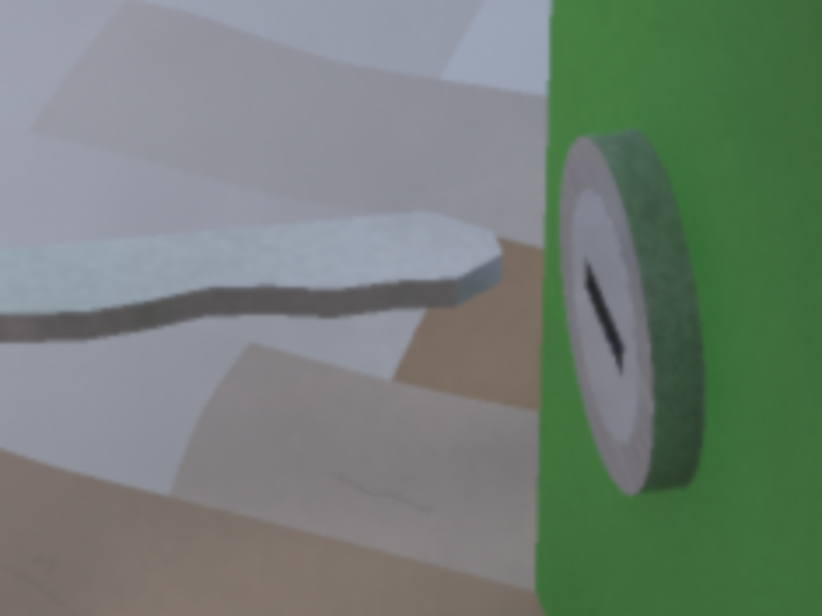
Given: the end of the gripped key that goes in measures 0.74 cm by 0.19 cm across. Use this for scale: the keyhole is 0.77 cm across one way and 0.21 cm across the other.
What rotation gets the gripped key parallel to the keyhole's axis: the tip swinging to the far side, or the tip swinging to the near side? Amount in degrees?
2.1° to the near side

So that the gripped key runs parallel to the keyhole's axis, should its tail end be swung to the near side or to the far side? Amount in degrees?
2.1° to the far side

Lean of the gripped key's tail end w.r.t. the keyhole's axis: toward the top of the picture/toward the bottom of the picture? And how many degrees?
2.8° up

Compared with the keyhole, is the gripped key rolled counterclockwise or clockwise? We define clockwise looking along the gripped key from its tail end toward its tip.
Counterclockwise

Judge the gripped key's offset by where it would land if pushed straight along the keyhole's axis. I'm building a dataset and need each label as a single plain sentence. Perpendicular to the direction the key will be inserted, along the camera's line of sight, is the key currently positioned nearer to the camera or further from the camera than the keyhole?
It is positioned further from the camera.

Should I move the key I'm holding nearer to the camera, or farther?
I should move it nearer.

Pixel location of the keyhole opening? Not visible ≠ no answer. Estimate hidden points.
(604, 316)

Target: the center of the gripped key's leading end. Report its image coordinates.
(496, 256)

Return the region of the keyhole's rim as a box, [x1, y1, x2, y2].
[585, 255, 624, 378]

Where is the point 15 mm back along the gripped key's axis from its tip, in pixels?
(224, 281)

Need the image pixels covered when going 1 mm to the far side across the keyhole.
4.2

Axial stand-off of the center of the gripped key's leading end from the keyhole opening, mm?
3.5 mm

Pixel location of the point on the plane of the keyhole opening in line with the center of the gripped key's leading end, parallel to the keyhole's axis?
(559, 248)

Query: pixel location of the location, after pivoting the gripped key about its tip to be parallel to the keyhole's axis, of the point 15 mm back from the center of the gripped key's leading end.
(224, 295)

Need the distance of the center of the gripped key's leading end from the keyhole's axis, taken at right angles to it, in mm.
9.7
